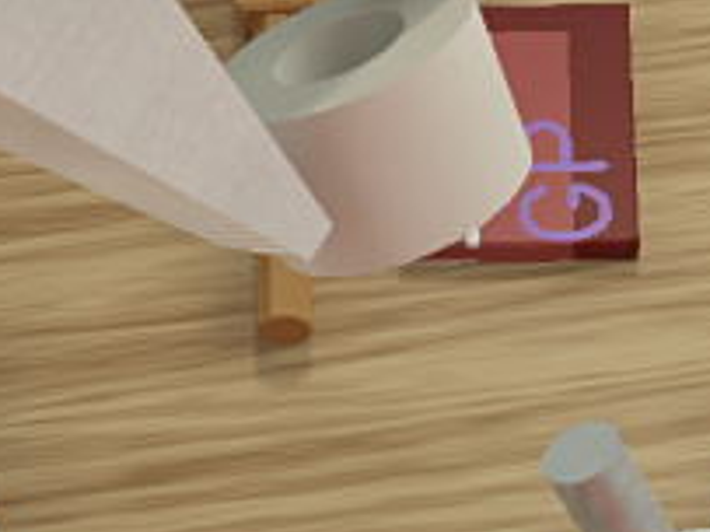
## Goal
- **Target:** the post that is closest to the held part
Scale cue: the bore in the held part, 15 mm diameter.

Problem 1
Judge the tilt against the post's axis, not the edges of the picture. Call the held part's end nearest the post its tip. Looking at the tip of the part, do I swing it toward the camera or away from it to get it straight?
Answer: Away
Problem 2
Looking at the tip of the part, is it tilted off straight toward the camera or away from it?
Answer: Toward
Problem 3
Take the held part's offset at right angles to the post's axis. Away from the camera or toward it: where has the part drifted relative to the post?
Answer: Away from it
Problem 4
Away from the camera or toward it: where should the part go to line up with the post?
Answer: Toward it
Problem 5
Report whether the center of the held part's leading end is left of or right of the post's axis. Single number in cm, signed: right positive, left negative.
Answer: -0.28
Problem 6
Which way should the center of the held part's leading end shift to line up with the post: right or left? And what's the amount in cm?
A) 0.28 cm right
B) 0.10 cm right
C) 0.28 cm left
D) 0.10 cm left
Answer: A
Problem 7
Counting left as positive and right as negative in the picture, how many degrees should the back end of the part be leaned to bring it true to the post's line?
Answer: 7°
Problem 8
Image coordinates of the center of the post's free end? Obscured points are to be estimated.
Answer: (580, 452)
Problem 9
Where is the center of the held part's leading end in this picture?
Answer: (403, 200)
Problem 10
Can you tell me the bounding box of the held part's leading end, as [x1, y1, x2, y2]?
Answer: [278, 127, 532, 279]
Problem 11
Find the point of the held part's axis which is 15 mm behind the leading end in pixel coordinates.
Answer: (352, 79)
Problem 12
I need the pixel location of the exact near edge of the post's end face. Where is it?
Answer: (594, 475)
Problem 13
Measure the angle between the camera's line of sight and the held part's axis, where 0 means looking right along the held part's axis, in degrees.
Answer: 65°
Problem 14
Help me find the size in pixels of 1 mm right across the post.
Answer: 8.4
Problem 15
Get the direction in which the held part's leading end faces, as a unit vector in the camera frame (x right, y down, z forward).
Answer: [0.34, 0.75, 0.57]
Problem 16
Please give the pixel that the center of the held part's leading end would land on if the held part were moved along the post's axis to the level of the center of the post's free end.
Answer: (547, 441)
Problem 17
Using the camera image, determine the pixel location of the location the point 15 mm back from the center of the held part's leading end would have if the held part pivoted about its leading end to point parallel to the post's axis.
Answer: (339, 93)
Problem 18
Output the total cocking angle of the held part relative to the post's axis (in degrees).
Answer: 9°
